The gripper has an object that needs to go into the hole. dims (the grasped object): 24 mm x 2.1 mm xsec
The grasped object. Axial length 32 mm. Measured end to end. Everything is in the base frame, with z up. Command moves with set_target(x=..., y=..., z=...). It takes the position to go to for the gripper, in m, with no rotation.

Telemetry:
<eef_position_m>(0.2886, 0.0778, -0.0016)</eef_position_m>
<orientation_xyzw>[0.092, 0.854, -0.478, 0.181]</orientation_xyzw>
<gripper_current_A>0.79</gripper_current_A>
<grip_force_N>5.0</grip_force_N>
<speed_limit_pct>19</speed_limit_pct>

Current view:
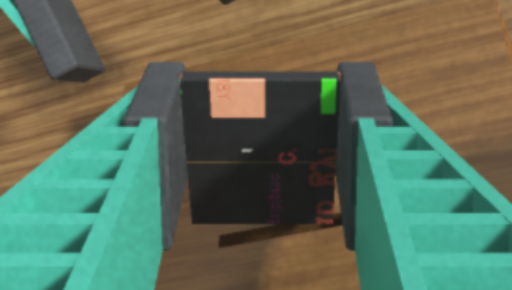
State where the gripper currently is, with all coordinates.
(0.2886, 0.0778, -0.0016)
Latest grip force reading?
5.0 N
